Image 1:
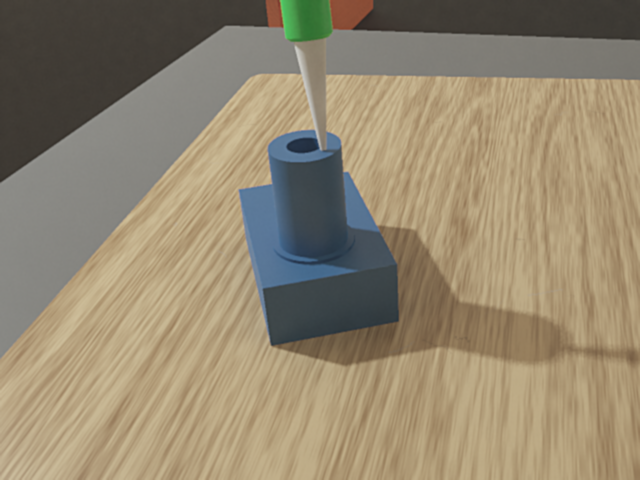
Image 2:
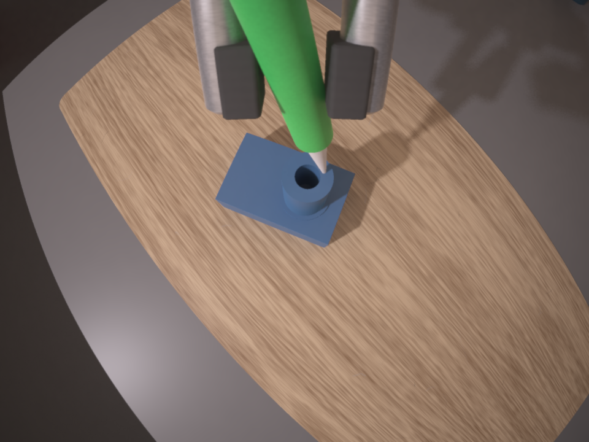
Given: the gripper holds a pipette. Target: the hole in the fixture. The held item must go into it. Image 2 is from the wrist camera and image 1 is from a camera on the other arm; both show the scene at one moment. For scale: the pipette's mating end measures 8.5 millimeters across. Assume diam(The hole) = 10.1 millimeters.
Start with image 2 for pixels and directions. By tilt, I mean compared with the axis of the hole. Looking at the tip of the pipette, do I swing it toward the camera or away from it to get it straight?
Away
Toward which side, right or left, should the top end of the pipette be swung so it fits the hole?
right
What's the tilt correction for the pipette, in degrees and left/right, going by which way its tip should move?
12° left
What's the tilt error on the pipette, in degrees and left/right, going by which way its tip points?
12° right
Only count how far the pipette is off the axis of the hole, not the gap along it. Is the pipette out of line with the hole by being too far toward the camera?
No
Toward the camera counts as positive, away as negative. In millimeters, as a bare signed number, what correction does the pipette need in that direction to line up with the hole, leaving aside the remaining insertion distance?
3.5
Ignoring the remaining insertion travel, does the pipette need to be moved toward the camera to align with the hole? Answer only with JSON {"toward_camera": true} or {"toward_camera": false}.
{"toward_camera": true}
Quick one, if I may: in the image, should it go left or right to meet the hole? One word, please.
left
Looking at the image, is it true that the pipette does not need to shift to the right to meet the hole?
Yes
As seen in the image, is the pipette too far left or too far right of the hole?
Too far right
